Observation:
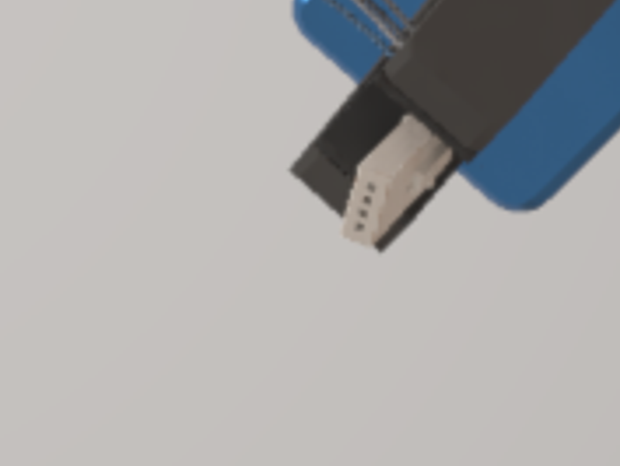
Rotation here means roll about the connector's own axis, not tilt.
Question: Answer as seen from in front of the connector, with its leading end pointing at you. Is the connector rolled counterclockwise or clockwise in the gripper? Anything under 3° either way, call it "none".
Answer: counterclockwise
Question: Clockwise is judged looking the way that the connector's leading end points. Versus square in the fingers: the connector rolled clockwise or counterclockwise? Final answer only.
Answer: clockwise
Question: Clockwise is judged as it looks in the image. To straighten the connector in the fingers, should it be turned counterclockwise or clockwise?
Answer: clockwise
